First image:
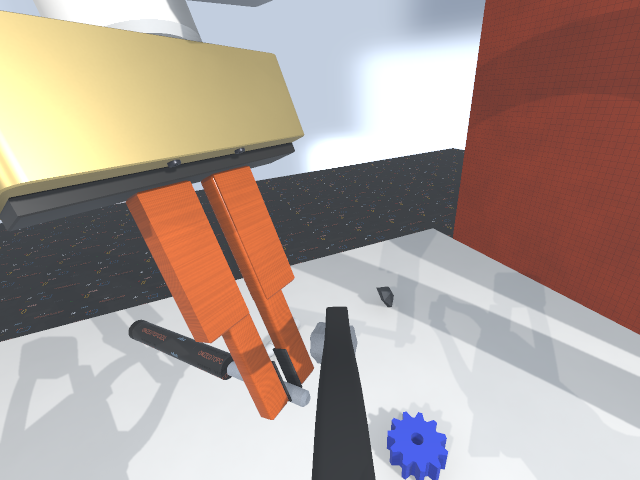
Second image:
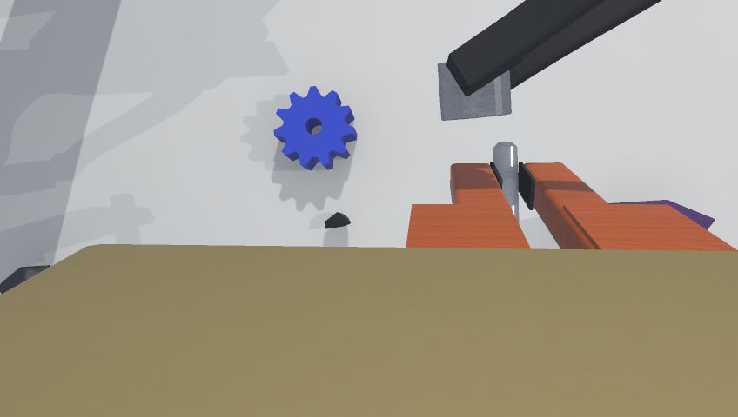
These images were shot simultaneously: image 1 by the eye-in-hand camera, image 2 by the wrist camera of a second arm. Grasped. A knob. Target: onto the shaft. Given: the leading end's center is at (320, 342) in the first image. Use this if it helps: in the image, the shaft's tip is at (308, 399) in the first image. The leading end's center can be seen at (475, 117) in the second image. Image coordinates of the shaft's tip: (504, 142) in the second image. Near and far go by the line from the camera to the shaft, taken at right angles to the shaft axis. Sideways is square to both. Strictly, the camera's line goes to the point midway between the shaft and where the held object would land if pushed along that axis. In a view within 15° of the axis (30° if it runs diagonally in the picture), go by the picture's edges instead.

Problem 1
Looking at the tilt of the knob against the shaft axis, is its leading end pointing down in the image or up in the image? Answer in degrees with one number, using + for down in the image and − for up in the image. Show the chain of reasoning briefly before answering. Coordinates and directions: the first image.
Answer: Leading end at (320, 342)
10 mm back along its center line: (337, 343)
If it were straight, that would be at (337, 347)
The difference has a component of 2.8 px up in the image
At about 2.13 px/mm, that's 2.8 / 2.13 = 1.3 mm
Its tail end leans asin(1.3 / 10) = 7° that way, so its leading end points down in the image
Answer: 7
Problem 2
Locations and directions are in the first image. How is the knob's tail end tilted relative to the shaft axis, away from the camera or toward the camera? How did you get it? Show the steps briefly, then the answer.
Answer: Leading end at (320, 342)
10 mm back along its center line: (337, 343)
If it were straight, that would be at (337, 347)
The difference has a component of 0.8 px toward the camera
At about 0.91 px/mm, that's 0.8 / 0.91 = 0.9 mm
Its tail end leans asin(0.9 / 10) = 5° that way, so its leading end points away from the camera
Answer: Toward
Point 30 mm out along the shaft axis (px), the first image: (361, 422)
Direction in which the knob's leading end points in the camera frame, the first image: [-0.84, 0.09, 0.54]
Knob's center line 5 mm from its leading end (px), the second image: (474, 99)
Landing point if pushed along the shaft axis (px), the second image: (475, 134)
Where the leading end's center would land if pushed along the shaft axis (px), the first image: (312, 339)
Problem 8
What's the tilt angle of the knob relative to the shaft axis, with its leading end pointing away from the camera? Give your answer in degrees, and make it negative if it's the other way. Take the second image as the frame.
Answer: 9
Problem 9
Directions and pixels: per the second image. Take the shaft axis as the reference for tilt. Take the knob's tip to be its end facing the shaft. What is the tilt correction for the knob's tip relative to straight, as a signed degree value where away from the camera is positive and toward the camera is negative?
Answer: -9°
